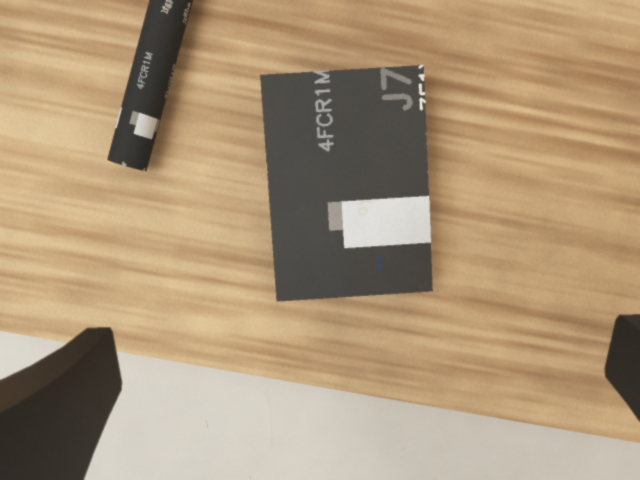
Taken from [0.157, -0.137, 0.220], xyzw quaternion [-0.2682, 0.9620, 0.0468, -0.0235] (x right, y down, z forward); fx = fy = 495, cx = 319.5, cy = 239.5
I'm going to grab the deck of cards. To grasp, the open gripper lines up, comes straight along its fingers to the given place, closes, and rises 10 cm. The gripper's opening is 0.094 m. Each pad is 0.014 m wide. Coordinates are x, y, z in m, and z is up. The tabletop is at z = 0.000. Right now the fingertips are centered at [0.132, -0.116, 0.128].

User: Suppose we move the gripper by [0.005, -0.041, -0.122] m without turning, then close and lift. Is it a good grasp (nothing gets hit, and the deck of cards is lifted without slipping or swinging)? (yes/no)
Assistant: yes

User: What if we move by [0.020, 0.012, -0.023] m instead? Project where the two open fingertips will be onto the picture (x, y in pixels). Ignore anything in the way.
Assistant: [55, 322] and [454, 312]

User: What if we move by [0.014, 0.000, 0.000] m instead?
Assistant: [50, 319] and [549, 307]

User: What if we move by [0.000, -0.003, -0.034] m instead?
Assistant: [174, 301] and [538, 293]

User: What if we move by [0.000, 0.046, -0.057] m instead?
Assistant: [117, 416] and [418, 408]

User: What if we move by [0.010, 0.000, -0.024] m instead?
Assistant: [118, 301] and [513, 292]

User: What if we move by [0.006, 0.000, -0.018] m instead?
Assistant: [126, 317] and [542, 307]
